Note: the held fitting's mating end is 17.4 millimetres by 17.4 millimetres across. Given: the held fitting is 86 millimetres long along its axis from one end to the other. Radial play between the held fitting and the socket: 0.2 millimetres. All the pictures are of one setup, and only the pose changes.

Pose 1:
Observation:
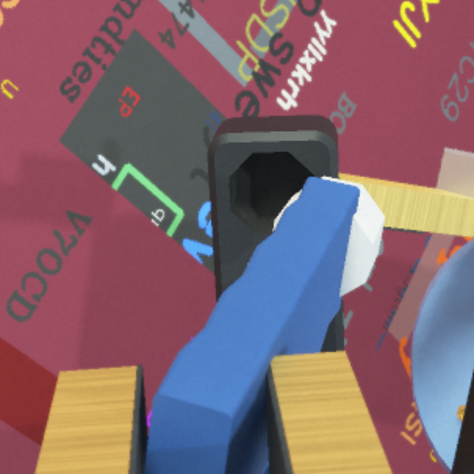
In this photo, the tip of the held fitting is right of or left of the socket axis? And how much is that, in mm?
13.0 mm right
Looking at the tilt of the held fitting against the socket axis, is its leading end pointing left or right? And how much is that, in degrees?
11 deg right
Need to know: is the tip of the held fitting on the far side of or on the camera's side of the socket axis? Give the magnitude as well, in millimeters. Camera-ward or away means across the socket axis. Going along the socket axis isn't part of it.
1.6 mm to the camera's side
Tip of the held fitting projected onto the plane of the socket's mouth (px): [336, 192]
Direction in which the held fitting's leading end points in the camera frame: [0.30, -0.24, 0.92]
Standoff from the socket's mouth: 18.3 mm

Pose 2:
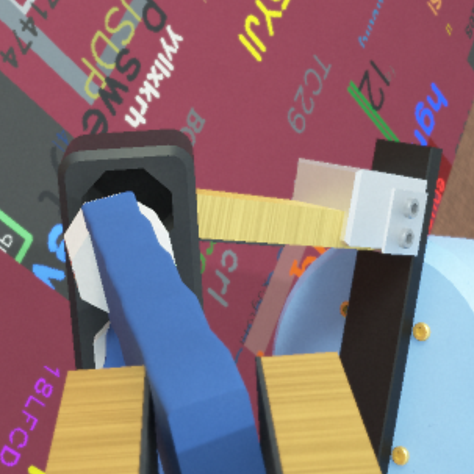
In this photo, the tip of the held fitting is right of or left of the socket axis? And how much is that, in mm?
2.0 mm left
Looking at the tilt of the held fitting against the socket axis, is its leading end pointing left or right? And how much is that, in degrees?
11 deg left
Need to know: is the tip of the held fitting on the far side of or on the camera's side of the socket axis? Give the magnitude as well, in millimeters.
2.9 mm to the far side
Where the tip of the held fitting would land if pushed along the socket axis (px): [115, 225]
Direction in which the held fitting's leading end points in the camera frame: [-0.24, -0.20, 0.95]
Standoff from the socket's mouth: 8.6 mm

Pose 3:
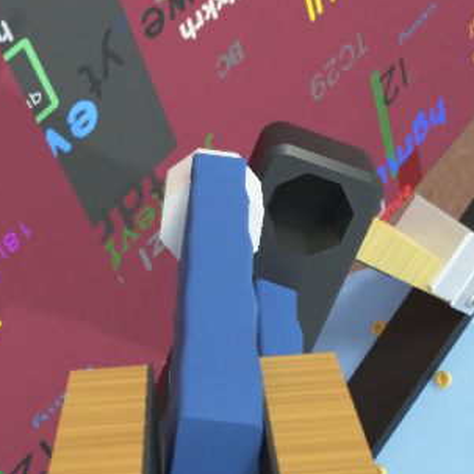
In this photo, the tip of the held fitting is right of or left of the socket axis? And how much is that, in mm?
18.4 mm left
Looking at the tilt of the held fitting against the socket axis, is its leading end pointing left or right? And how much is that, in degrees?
0 deg
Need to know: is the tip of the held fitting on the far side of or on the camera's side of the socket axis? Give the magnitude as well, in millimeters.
14.5 mm to the camera's side
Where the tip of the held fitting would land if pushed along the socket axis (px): [212, 159]
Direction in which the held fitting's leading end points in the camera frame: [0.00, -0.32, 0.95]
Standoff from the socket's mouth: 16.8 mm

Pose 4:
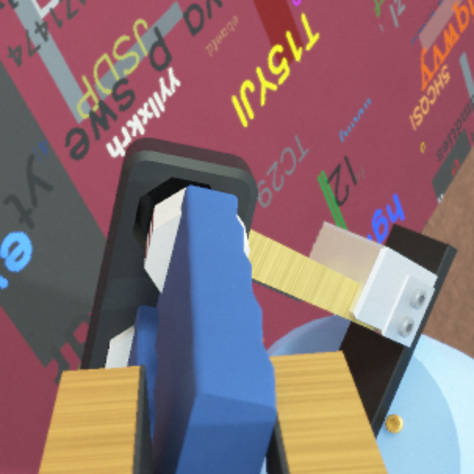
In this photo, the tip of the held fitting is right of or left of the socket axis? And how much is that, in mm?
2.6 mm right
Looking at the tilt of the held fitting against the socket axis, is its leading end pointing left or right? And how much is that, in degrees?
1 deg right
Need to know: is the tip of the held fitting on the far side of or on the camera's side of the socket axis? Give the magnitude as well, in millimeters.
1.0 mm to the far side
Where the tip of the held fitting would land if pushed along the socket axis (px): [194, 227]
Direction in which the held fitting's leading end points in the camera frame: [-0.04, -0.21, 0.98]
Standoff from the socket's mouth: 2.9 mm

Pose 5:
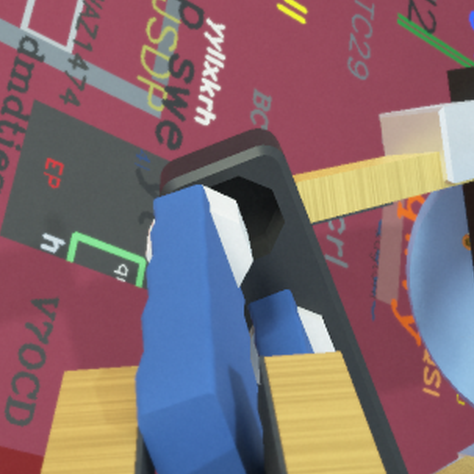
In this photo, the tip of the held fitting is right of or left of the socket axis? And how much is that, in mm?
7.8 mm left
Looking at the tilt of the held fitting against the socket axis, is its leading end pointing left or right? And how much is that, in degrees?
1 deg right
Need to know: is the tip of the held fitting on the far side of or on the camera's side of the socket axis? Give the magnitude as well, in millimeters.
2.7 mm to the camera's side
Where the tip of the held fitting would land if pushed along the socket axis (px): [197, 215]
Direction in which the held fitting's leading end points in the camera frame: [-0.03, -0.21, 0.98]
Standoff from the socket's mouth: 9.6 mm

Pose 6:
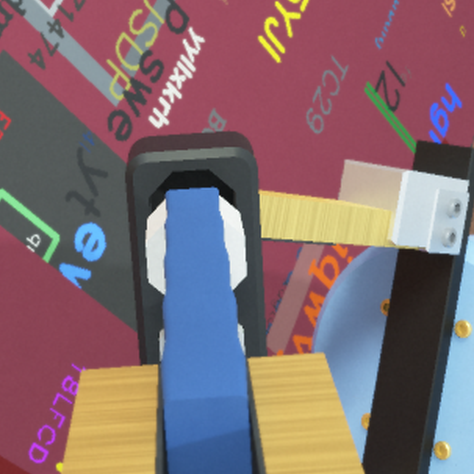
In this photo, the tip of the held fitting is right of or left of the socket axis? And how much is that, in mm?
0.0 mm
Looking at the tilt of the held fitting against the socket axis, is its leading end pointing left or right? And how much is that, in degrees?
0 deg
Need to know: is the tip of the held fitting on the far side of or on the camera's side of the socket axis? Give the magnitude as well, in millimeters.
0.0 mm
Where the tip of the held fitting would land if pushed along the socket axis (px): [193, 212]
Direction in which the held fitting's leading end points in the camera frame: [-0.04, -0.21, 0.98]
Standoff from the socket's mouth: 12.2 mm

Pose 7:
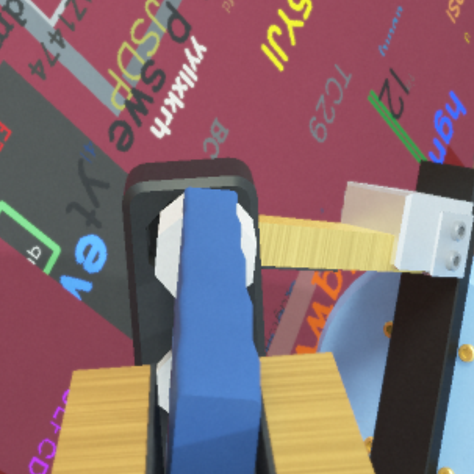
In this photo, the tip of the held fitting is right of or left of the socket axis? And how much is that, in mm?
2.7 mm right
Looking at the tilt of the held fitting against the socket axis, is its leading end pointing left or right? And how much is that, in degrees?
1 deg right
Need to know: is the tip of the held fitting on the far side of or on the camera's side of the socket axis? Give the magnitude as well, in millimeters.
4.3 mm to the camera's side
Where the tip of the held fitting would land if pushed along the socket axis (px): [203, 220]
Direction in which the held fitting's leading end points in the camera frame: [-0.02, -0.21, 0.98]
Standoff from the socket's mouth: 6.9 mm

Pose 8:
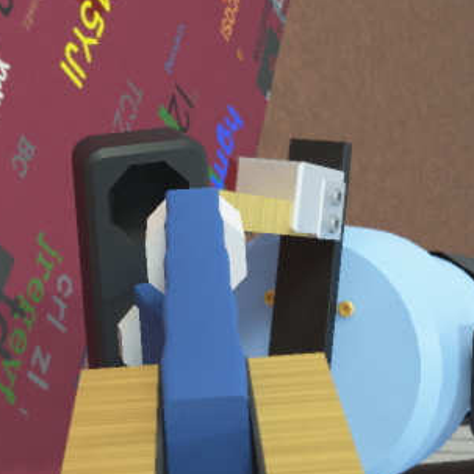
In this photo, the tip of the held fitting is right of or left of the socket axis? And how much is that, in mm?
3.0 mm right
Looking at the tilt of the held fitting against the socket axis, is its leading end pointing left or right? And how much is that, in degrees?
15 deg right
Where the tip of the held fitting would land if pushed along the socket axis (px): [163, 202]
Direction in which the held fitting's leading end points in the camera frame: [-0.04, -0.21, 0.98]
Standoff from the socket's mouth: 22.8 mm
